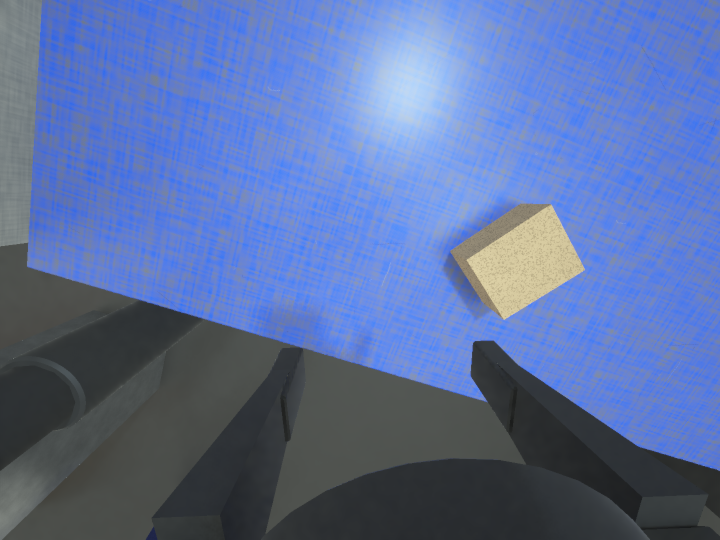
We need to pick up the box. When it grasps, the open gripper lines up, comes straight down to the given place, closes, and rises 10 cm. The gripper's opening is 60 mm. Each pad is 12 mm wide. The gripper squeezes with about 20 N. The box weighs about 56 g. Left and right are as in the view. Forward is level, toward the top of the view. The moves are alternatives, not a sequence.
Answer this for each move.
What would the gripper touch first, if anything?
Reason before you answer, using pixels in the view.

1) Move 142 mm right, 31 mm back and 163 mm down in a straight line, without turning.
Path of the gripper's tip: (388, 362) to (514, 293)
Height above the table: 180 mm to 17 mm
After 185 mm, a finger hits the box at (550, 289).
Answer: The box

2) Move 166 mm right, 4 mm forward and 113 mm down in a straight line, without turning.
Path of the gripper's tip: (388, 362) to (588, 271)
Height above the table: 180 mm to 67 mm
Nothing is in the way.
Answer: Nothing
